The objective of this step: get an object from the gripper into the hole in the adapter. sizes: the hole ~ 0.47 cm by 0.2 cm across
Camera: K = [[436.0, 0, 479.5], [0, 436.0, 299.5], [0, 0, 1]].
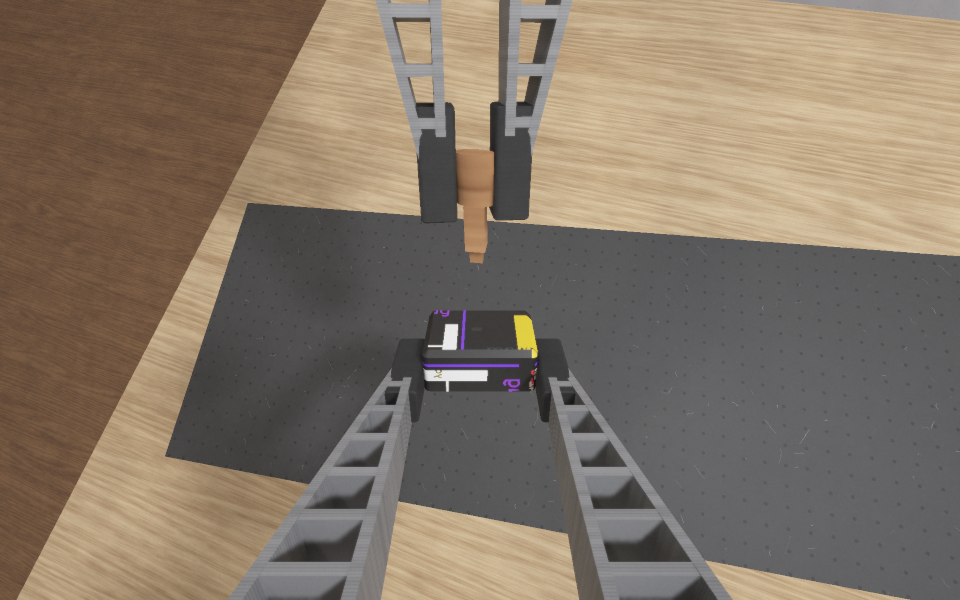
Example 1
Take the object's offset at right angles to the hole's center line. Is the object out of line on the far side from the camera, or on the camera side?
On the camera side, 1 mm.

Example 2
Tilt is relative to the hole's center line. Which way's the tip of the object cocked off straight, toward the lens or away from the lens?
Away

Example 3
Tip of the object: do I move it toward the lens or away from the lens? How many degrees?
Toward the lens, 11°

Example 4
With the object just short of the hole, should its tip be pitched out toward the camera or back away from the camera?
Out toward the camera
